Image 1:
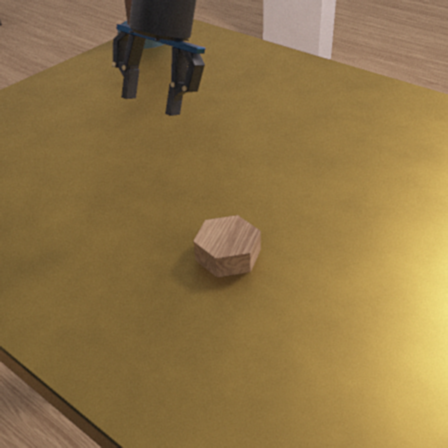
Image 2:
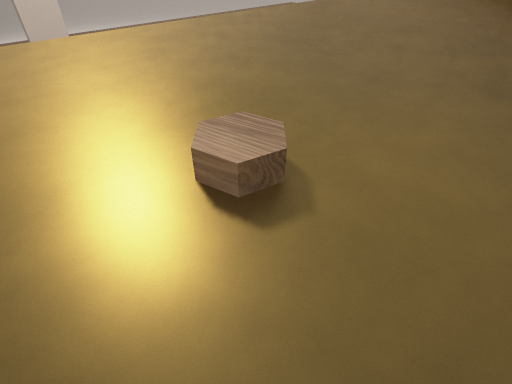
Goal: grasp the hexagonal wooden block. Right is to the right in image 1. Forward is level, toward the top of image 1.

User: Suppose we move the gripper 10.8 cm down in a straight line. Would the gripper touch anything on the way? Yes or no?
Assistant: Yes
